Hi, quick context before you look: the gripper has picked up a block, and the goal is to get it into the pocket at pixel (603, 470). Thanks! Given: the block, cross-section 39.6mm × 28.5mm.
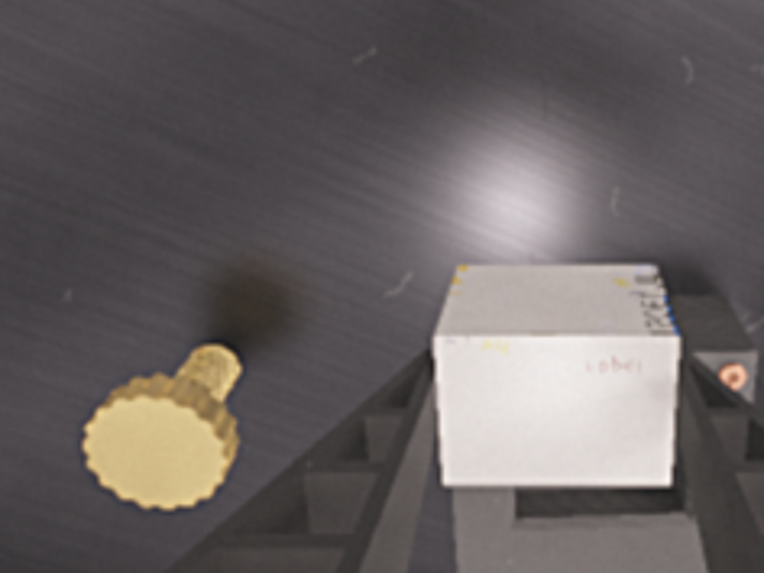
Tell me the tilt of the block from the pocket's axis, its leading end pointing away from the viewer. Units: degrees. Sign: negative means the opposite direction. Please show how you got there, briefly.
If it were straight, the block would be seen about 28° from end-on
It's seen about 25° from end-on
Its tail end leans 28 - 25 = 3° toward the viewer, so its leading end points away from the viewer
Final answer: +3
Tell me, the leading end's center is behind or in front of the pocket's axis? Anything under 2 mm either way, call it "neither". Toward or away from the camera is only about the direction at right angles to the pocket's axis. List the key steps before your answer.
Leading end at (556, 329), pocket at (603, 470)
Gap along the axis ≈ 3.4 mm
Pushed straight in, it lands at (556, 321)
Its miss has a component of 153.7 px toward the viewer
Scale that way ≈ 3.81 px/mm
Offset = 153.7 / 3.81 = 40.3 mm
Final answer: in front
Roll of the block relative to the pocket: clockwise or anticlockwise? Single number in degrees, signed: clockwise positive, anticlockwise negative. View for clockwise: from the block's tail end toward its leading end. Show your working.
Across its leading end, its midline runs from (461, 329) to (652, 329)
Matched to the pocket, that would run from (461, 329) to (652, 329)
So it's rolled about 0°
Final answer: 0
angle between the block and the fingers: 0°
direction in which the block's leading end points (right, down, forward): [0.00, -0.36, 0.93]
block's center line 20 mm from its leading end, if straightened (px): (562, 380)
